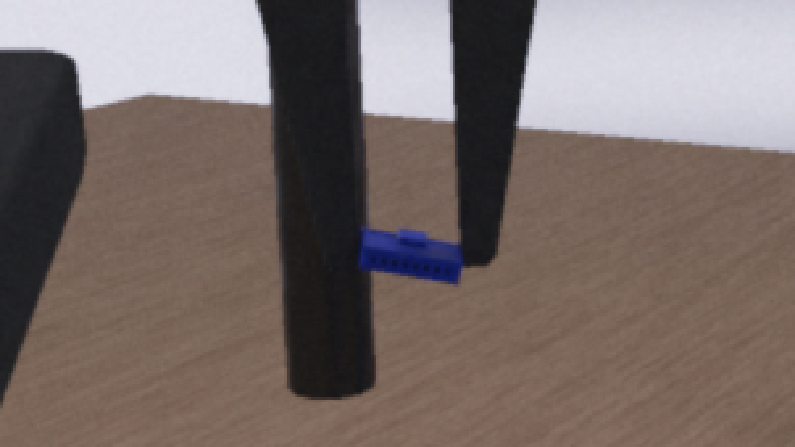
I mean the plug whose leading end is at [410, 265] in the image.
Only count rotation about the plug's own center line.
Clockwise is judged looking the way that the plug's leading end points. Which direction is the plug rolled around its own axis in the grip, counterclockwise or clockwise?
Counterclockwise
